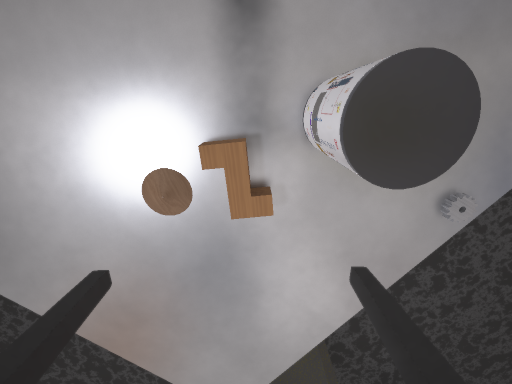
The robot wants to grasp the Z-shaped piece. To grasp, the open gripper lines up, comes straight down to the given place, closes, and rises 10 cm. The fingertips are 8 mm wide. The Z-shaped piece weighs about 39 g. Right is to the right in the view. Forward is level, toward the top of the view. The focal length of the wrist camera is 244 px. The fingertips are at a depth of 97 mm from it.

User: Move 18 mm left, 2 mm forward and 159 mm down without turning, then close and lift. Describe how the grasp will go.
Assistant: It's held firmly, and lifts cleanly.

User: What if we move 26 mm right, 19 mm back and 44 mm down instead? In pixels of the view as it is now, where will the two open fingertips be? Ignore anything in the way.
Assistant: (201, 254) and (360, 251)

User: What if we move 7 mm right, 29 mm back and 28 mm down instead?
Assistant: (162, 287) and (336, 284)

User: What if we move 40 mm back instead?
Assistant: (128, 351) and (338, 347)

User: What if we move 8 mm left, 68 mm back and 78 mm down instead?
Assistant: (171, 283) and (292, 281)

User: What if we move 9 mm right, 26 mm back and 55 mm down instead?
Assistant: (179, 253) and (326, 251)

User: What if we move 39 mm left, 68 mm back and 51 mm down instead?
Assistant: (113, 311) and (253, 309)

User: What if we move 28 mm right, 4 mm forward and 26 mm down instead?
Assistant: (194, 234) and (386, 232)

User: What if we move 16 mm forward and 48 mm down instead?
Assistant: (151, 197) and (321, 195)
